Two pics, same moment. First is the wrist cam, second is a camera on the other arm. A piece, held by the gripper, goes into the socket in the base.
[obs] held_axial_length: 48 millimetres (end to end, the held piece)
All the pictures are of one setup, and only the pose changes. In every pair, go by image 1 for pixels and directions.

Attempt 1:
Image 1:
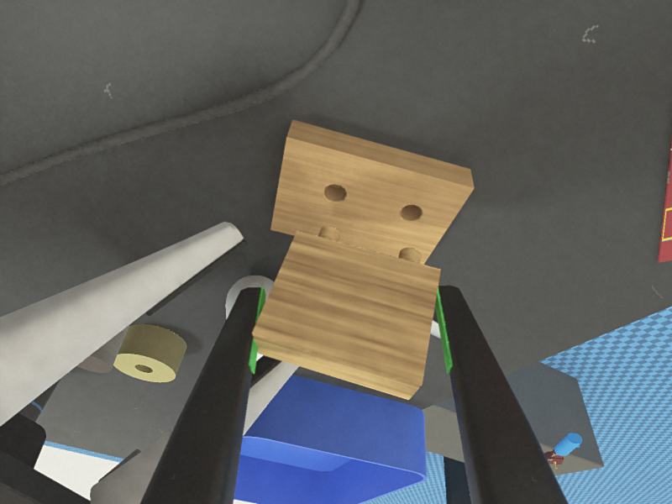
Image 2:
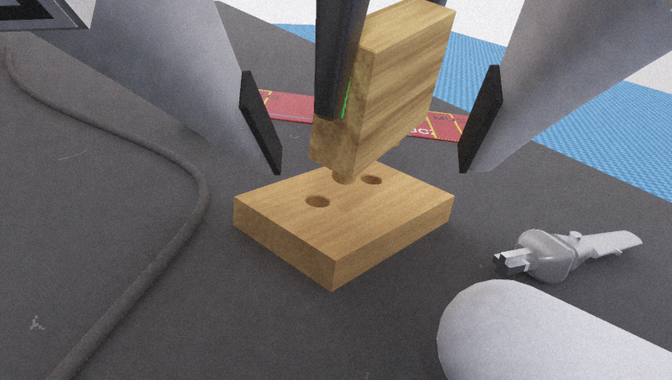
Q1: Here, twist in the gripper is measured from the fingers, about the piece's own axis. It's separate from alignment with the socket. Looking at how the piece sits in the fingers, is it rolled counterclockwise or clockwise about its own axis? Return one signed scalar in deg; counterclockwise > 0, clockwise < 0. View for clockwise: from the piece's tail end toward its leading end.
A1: -6

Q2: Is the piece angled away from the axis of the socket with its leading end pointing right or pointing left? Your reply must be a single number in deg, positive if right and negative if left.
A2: 10

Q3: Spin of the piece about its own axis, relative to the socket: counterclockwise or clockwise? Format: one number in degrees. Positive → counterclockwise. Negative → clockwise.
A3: 9

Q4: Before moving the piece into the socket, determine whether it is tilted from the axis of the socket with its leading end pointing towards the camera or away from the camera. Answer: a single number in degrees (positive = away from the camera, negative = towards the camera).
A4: -6

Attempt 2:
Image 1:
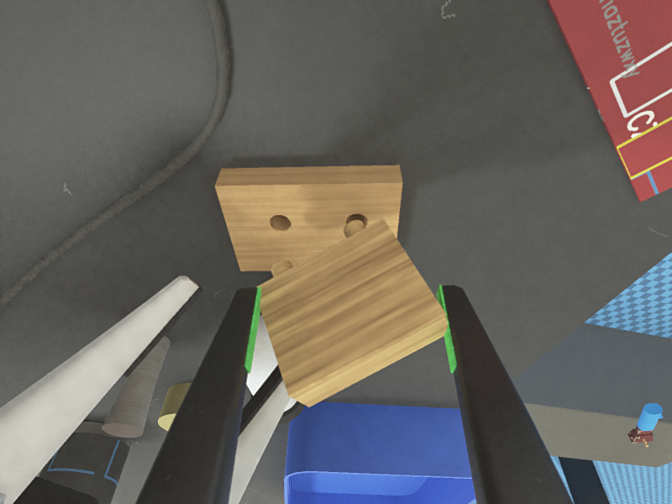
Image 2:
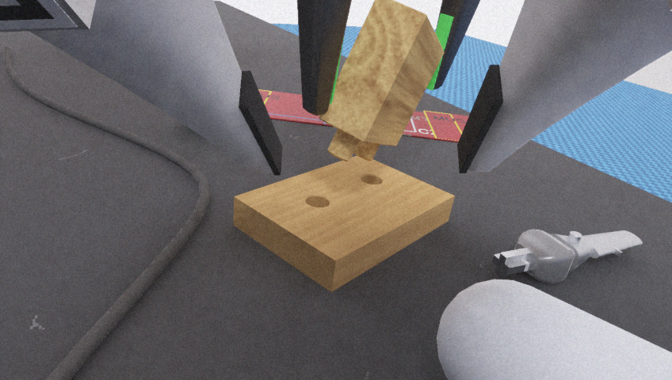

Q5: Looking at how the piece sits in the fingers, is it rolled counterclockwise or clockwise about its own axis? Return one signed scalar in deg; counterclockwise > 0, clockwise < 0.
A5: 17

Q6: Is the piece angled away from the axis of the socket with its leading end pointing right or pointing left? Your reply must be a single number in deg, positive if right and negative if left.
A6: -23

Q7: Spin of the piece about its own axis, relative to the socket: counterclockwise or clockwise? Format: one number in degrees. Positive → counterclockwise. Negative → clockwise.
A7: 18

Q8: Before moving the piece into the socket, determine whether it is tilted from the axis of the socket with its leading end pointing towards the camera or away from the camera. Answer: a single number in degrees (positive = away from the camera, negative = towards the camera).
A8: -3

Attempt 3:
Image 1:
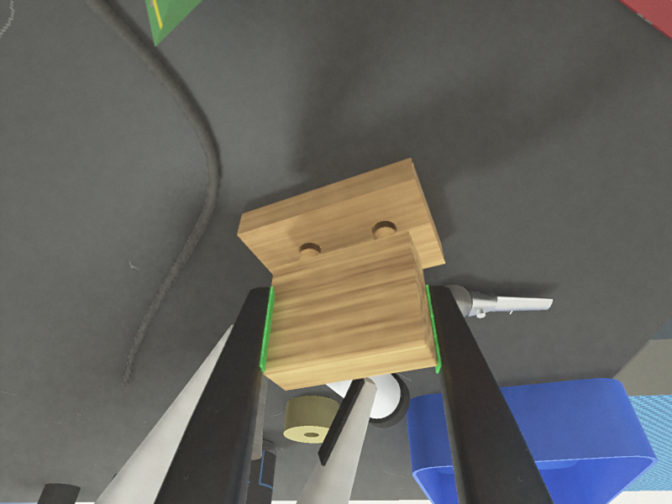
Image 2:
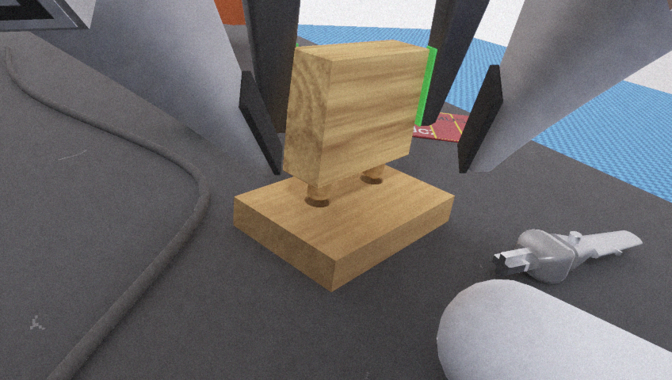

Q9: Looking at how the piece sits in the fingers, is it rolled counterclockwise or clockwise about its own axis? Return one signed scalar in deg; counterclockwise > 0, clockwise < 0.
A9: 22

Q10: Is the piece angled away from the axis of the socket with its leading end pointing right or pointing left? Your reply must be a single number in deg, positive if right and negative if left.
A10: 0

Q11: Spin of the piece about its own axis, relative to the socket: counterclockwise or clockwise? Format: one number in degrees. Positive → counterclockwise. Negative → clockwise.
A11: 0

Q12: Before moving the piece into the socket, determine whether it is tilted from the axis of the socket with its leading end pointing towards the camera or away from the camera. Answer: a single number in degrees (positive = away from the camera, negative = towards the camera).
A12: 0

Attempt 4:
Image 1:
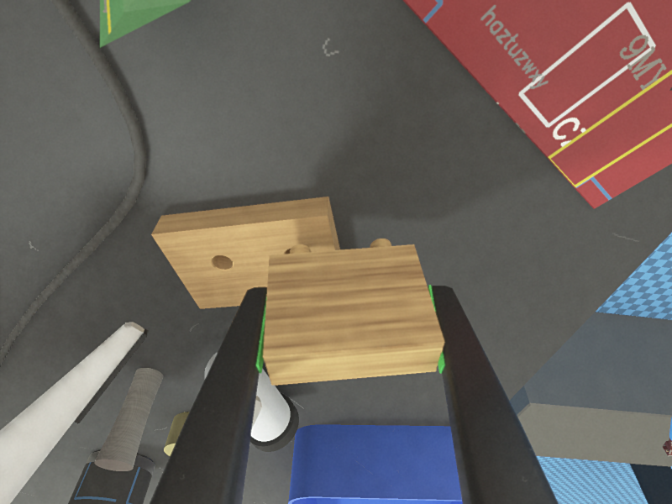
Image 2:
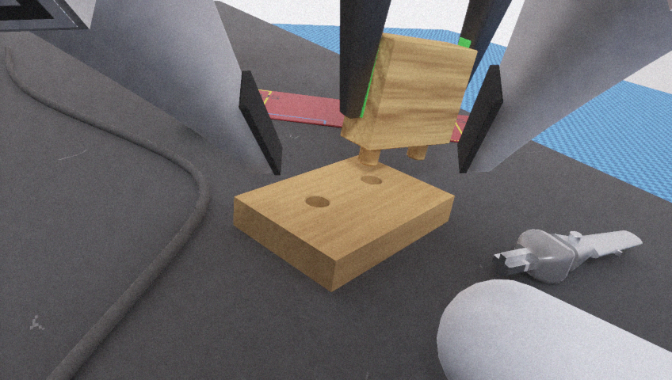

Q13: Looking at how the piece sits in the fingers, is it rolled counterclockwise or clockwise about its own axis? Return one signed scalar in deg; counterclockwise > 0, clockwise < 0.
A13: 0

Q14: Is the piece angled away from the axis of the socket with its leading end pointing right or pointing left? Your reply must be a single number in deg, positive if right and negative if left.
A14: -6

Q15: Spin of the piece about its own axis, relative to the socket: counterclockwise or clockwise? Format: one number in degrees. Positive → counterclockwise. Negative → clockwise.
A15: -8

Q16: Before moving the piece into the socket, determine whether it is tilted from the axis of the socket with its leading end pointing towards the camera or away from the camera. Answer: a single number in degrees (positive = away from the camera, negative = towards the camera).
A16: 1

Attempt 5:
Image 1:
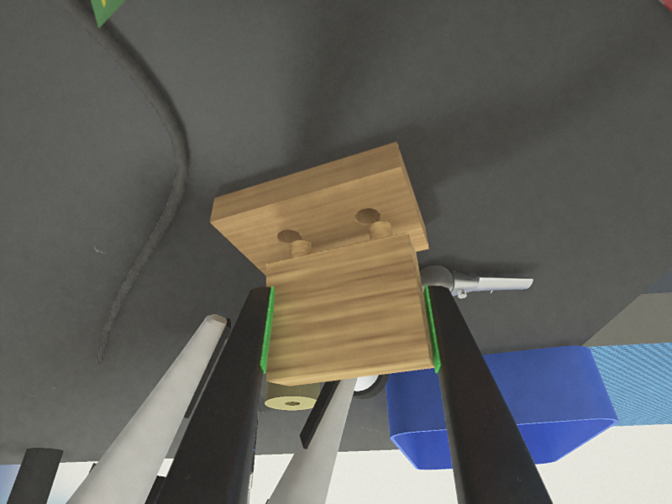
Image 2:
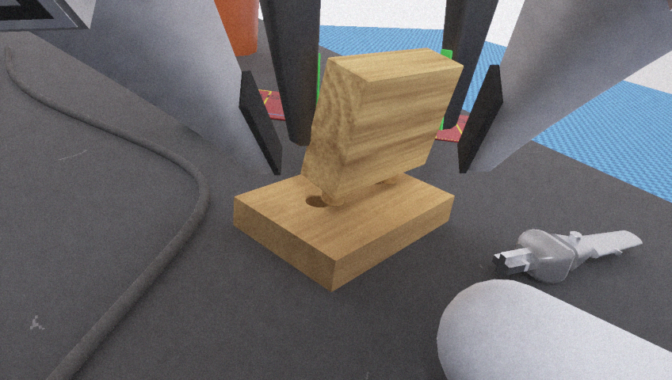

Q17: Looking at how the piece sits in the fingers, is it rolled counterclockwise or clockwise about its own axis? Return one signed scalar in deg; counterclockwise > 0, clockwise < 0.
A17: 18

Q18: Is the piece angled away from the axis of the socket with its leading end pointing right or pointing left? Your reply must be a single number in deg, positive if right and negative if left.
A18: -3

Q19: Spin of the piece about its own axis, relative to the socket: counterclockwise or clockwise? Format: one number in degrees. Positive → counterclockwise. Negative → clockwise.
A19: -1

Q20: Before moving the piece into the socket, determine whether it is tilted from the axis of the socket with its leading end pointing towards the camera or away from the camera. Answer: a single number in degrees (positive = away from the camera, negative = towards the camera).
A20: -9
